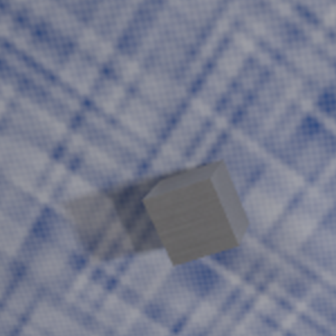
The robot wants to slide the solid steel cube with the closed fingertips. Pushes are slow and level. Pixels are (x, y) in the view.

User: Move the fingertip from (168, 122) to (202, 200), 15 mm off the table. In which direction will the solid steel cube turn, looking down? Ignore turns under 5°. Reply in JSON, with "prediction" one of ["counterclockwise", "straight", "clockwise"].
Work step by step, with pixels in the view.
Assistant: In the view, it goes mostly down.
The center of mass is at (198, 212). Projected to the push's height, it's at (196, 216).
The push's line passes right of the center of mass.
Pushing down, right of the center of mass, turns it clockwise.
Answer: {"prediction": "clockwise"}
